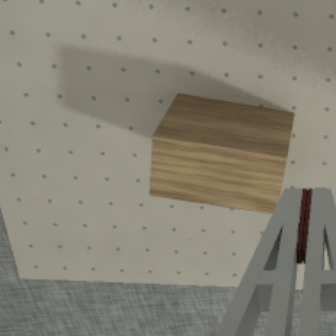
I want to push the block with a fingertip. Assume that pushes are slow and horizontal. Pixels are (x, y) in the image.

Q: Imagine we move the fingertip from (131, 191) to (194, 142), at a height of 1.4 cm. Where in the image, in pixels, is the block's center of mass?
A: (225, 151)

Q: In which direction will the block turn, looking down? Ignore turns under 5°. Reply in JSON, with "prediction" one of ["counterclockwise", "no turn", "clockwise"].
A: {"prediction": "clockwise"}
